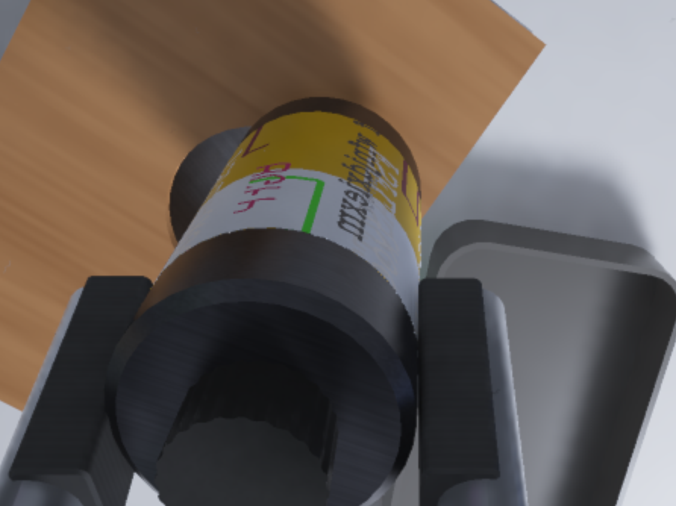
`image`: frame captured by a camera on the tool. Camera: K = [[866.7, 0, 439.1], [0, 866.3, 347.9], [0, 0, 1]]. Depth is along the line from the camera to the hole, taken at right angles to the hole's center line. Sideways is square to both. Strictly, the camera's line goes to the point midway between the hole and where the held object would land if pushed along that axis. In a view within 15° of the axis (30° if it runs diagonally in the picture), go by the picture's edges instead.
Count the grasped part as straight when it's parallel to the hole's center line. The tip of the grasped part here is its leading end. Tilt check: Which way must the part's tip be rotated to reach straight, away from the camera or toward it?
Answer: The tip must be rotated 6.6° away from the camera.

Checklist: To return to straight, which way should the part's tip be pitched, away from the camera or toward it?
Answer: The tip should be pitched 6.6° away from the camera.

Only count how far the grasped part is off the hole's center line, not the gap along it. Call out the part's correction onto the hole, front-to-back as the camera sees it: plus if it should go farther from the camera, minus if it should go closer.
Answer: +13 mm

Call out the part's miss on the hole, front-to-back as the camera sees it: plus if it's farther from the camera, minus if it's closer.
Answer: -13 mm

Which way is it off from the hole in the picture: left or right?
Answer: Right

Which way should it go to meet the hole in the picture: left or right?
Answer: Left
